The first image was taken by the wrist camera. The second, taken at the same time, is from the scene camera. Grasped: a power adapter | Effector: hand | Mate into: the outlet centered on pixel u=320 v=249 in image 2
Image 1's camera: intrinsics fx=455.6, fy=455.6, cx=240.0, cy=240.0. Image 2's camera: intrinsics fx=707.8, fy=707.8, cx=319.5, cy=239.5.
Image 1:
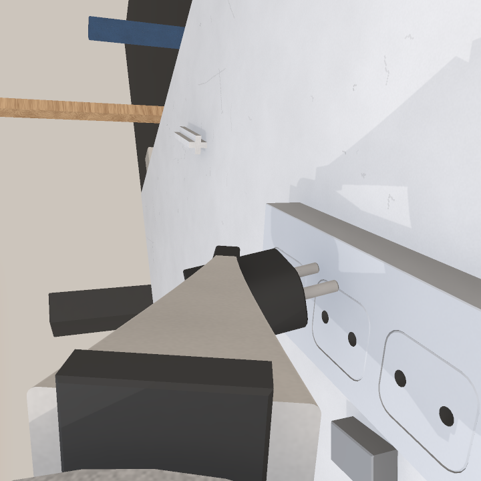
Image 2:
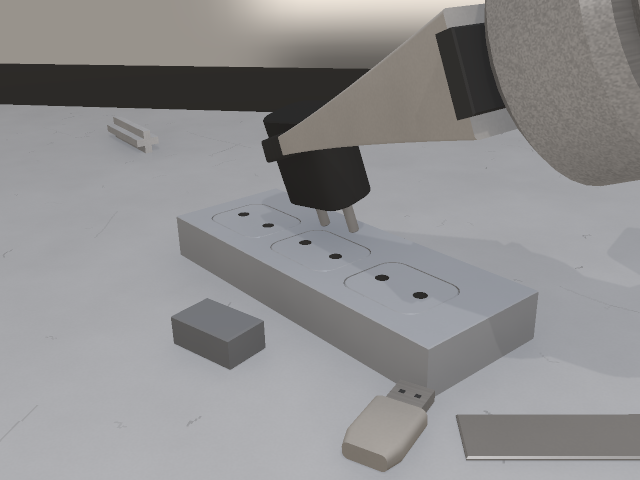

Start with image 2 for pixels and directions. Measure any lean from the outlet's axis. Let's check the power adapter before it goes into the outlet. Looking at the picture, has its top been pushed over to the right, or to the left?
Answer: Left
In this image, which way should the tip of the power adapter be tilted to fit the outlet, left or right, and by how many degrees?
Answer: Left, 15 degrees
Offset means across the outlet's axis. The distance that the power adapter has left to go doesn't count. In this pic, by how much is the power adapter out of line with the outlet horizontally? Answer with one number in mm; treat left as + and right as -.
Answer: -8.3 mm
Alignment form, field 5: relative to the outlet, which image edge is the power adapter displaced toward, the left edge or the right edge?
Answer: Right edge
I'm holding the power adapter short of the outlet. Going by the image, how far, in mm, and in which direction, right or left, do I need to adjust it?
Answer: 8.3 mm, left
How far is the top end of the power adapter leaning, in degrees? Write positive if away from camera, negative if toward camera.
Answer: -2°
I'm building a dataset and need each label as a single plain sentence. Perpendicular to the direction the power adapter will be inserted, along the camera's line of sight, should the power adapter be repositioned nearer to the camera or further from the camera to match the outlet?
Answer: It should be repositioned nearer to the camera.
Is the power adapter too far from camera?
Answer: Yes
